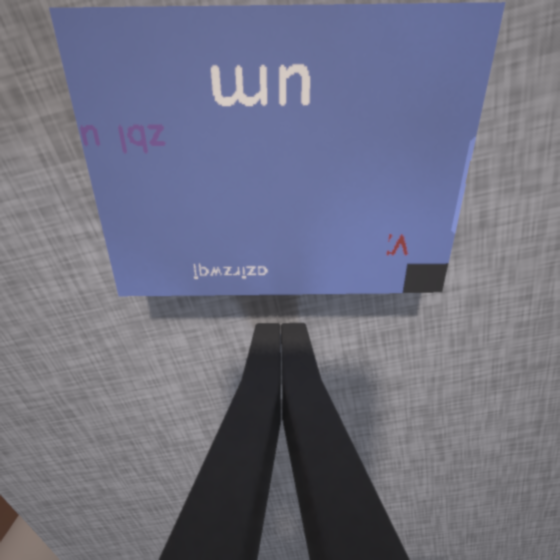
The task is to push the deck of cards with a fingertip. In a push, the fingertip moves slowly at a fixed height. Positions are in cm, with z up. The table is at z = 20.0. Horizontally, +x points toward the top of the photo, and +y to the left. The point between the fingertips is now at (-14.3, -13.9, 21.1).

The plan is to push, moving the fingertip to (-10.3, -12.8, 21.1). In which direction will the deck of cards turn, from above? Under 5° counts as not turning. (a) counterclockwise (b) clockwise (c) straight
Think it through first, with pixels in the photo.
The push goes from (280, 343) to (242, 222).
In the photo, it goes mostly up.
The center of mass is at (278, 170).
The push's line passes left of the center of mass.
Pushing up, left of the center of mass, turns it clockwise.
Answer: b
